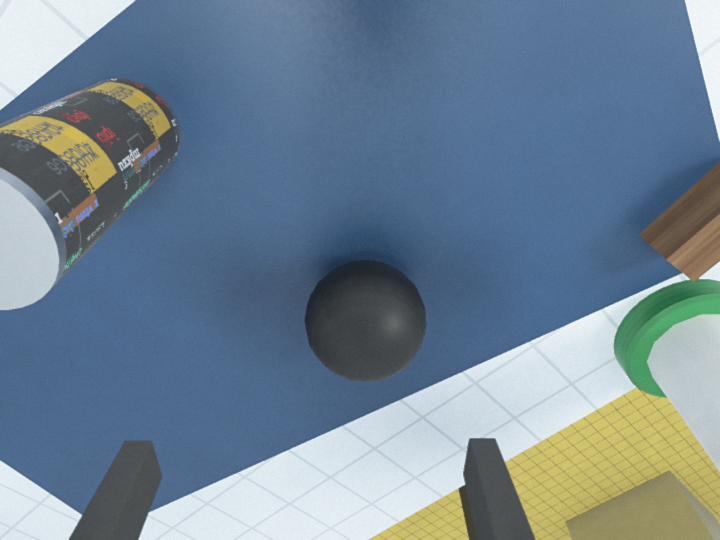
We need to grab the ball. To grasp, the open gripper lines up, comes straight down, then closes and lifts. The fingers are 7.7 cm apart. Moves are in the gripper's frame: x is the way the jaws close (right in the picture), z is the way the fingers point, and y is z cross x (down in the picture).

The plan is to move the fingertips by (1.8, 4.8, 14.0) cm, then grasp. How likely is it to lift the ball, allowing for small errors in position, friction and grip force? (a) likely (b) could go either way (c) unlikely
c
